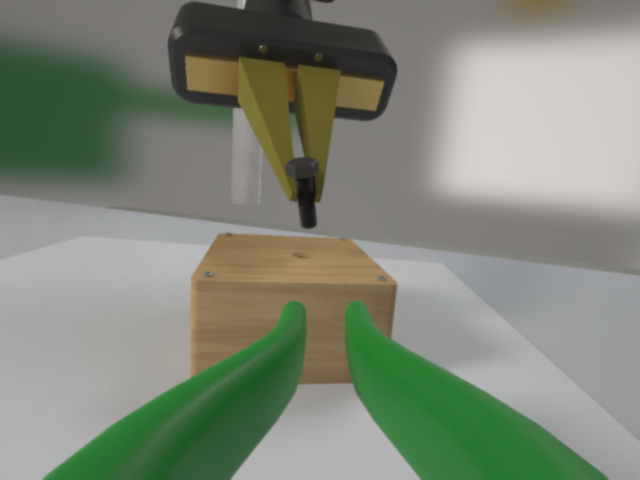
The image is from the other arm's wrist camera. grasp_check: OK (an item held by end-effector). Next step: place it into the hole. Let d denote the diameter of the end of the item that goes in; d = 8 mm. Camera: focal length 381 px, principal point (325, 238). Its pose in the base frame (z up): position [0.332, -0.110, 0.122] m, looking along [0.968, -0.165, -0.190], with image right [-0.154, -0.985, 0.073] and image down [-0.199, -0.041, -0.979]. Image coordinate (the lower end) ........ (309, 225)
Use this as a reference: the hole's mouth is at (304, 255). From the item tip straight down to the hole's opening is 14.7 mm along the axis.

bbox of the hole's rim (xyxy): [294, 253, 313, 257]
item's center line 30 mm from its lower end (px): (301, 163)
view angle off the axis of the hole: 76°
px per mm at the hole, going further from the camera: 0.5
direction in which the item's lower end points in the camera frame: [0.08, 0.86, 0.50]
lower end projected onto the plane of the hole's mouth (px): (307, 255)

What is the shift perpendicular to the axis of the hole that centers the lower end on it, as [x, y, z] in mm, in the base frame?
[0.4, 1.4, 0.0]

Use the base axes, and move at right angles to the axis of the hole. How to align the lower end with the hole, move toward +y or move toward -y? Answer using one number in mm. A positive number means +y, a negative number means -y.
1

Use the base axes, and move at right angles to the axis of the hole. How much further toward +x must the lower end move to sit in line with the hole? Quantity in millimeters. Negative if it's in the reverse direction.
0

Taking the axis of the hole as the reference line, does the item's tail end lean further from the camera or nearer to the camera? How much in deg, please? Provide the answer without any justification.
nearer, 19°

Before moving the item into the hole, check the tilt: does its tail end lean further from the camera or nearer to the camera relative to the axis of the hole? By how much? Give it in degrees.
nearer, 19°

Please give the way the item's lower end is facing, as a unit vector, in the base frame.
[0.30, -0.20, -0.93]

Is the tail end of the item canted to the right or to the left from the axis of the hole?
left
